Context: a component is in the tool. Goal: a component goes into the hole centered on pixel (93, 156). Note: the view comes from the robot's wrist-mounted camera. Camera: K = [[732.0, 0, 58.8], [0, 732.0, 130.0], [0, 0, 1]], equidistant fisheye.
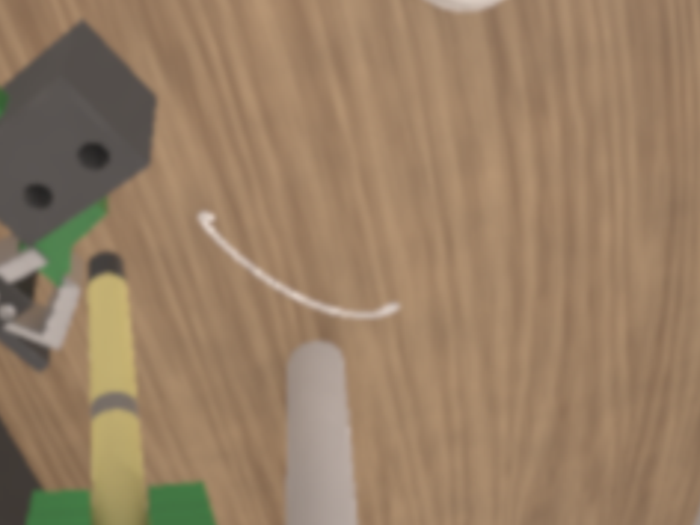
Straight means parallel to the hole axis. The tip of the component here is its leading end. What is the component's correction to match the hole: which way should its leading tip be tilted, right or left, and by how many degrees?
Right, 8 degrees
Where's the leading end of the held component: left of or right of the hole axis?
Right
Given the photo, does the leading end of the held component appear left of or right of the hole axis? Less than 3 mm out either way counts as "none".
Right
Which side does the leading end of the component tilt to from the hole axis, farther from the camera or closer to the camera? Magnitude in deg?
4° farther
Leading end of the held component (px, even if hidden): (105, 263)
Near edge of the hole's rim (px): (96, 142)
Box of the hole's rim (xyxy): [77, 142, 110, 170]
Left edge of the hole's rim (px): (77, 153)
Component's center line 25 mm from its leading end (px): (110, 340)
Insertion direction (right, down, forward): [0.16, -0.50, 0.85]
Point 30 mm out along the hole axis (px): (77, 221)
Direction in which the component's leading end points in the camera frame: [0.01, -0.47, 0.88]
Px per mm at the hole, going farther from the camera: 3.0
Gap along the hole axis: 44 mm
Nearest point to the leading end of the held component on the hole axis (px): (69, 258)
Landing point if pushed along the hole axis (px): (123, 159)
